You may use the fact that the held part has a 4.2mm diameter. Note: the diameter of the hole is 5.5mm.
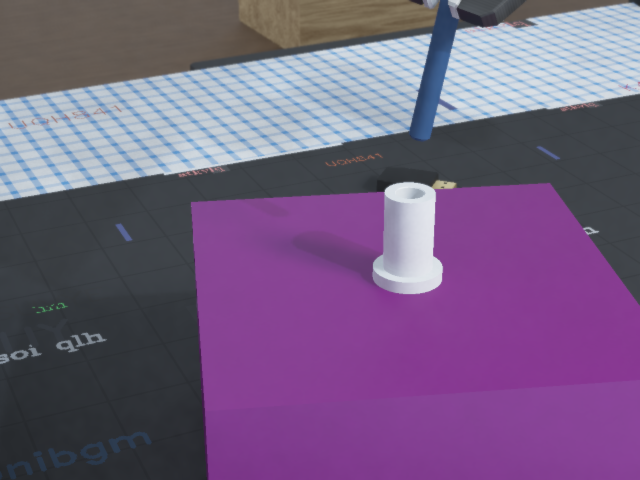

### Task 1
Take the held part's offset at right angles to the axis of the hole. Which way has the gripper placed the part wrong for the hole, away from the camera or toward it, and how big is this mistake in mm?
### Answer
Away from the camera, 5 mm.
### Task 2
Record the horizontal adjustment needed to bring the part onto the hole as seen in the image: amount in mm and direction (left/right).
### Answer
1 mm left
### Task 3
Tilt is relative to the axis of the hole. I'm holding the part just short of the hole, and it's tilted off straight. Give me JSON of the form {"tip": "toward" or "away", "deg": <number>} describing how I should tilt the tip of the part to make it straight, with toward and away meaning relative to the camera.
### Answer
{"tip": "away", "deg": 3}
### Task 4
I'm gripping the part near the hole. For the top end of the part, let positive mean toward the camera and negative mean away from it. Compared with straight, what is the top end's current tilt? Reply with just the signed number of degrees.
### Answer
-3
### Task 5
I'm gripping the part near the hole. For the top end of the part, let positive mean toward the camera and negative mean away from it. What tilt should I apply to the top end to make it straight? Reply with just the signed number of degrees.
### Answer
3
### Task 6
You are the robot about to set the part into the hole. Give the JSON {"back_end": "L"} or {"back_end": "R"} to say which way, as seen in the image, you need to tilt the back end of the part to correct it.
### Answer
{"back_end": "L"}
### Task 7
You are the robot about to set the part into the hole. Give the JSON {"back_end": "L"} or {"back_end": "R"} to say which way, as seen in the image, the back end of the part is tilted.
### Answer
{"back_end": "R"}
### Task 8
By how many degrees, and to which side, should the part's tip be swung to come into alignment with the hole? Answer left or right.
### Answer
11 degrees, right
